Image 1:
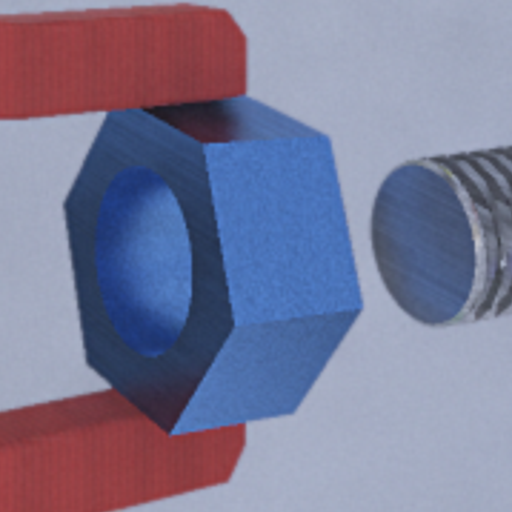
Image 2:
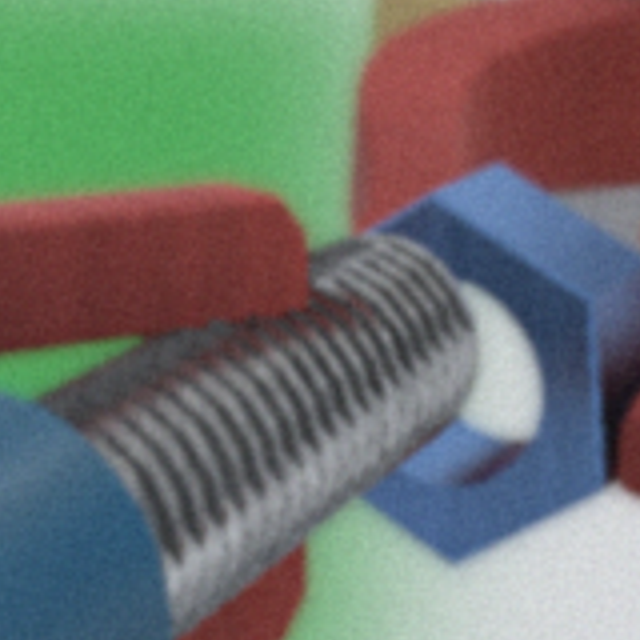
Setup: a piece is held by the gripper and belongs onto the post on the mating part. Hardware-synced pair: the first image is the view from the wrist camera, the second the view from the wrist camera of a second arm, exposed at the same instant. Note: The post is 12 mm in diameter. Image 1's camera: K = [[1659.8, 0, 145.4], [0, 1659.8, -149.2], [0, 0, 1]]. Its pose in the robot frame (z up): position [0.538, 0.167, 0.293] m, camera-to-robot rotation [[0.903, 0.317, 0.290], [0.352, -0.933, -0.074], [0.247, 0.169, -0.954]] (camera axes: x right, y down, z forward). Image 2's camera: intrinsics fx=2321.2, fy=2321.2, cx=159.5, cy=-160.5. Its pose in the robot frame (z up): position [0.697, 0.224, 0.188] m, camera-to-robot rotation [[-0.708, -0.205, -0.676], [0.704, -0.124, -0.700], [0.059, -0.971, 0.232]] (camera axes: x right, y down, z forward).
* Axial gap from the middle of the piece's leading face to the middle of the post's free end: 9.4 mm
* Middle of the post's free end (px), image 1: [421, 243]
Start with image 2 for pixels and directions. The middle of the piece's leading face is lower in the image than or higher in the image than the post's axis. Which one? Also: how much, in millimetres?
5.2 mm lower
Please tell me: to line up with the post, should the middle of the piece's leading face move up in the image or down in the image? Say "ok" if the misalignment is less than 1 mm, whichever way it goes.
Up
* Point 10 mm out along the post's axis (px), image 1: [306, 263]
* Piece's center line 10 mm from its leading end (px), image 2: [507, 341]
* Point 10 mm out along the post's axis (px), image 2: [451, 292]
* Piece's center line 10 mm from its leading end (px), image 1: [144, 259]
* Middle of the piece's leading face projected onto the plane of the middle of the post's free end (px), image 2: [376, 429]
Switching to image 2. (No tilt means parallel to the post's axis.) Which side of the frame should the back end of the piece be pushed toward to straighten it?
Left
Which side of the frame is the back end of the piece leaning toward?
Right
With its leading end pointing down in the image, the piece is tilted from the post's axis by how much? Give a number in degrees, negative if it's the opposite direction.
-1
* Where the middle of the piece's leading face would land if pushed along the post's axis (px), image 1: [372, 229]
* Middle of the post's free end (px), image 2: [383, 336]
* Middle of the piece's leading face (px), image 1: [267, 246]
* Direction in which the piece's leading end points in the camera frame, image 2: [-0.52, 0.05, -0.85]
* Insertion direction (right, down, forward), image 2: [-0.48, 0.07, -0.87]
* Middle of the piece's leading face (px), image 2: [440, 382]
